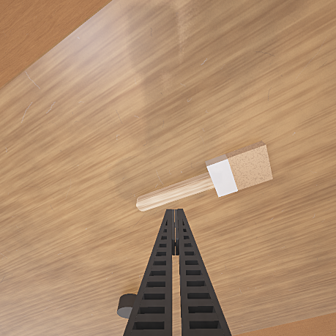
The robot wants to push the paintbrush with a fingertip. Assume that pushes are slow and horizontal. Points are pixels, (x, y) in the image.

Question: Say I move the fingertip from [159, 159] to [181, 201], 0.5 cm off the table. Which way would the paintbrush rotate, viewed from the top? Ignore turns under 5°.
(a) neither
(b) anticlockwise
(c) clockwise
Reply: b
